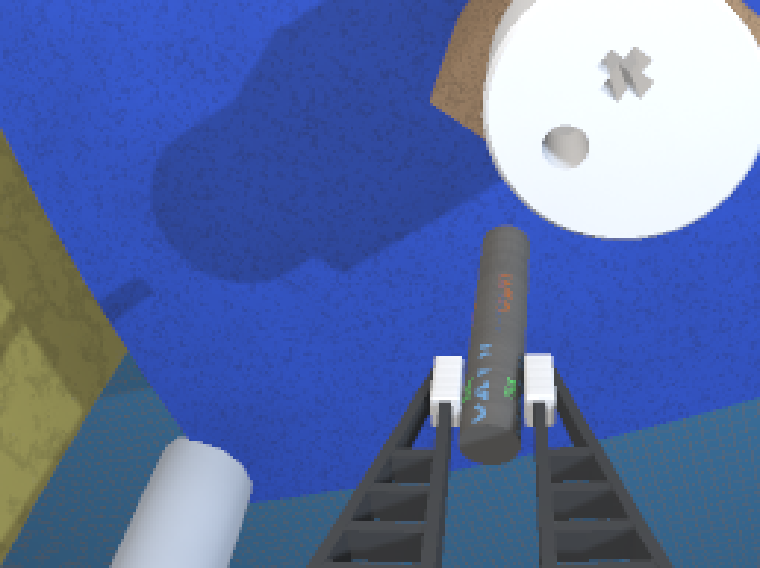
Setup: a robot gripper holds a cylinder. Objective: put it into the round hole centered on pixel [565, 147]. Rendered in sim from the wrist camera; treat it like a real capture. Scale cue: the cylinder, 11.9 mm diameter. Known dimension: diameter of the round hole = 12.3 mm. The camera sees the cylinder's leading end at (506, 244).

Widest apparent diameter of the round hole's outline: 48 px
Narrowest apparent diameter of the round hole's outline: 43 px
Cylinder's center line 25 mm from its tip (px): (500, 308)
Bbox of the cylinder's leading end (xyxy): [482, 225, 530, 263]
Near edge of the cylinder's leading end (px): (505, 225)
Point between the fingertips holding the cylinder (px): (493, 369)
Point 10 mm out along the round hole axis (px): (567, 163)
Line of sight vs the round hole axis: 24 deg
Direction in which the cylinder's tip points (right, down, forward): [0.03, -0.51, 0.86]
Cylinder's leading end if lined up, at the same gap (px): (568, 174)
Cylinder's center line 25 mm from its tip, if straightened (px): (503, 301)
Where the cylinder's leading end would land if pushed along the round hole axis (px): (507, 214)
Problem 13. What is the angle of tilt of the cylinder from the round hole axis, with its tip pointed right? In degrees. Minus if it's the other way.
2
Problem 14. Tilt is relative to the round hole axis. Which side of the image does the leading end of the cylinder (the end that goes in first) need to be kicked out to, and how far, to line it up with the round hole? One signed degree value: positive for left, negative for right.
2°
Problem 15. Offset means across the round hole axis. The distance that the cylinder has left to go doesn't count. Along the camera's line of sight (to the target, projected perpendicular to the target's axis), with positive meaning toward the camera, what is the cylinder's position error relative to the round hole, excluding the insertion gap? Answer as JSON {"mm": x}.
{"mm": -19}
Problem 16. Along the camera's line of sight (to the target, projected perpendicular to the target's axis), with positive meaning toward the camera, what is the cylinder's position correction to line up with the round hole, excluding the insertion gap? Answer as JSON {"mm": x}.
{"mm": 19}
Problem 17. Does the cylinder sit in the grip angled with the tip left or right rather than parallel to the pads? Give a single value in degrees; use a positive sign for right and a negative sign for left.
3
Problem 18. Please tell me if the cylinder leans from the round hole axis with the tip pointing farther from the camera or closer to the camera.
Closer
